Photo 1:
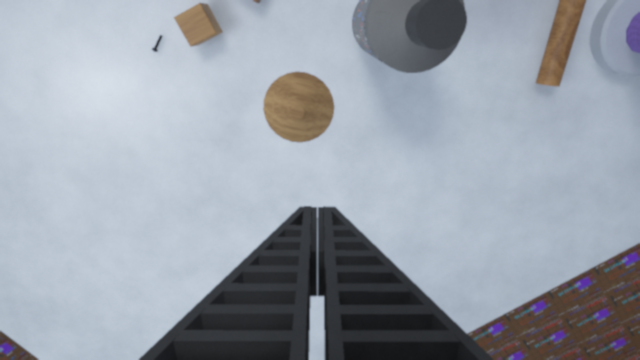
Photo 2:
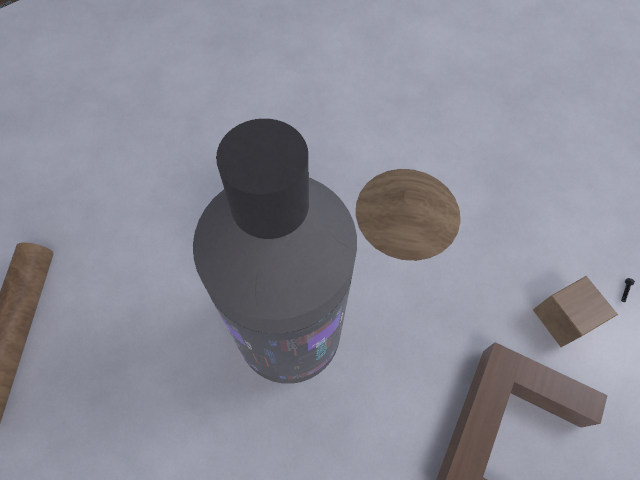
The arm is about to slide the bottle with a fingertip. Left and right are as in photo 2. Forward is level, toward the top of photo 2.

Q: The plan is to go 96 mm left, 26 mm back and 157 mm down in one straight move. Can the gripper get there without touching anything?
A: Yes
